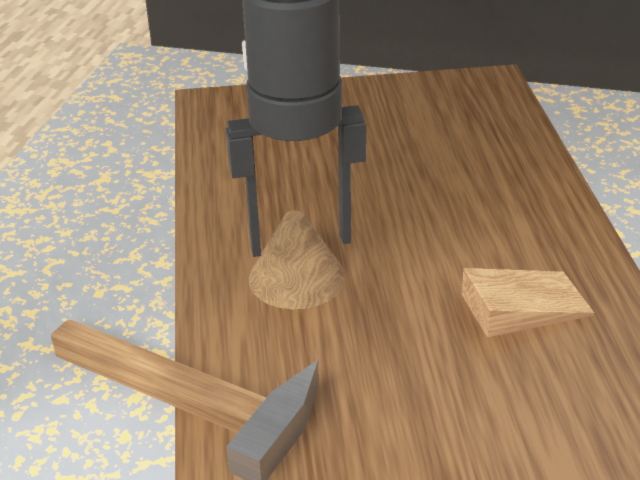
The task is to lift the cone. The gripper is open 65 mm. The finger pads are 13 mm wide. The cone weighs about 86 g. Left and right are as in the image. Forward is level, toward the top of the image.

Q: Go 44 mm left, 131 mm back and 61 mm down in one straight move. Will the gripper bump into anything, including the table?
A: Yes.
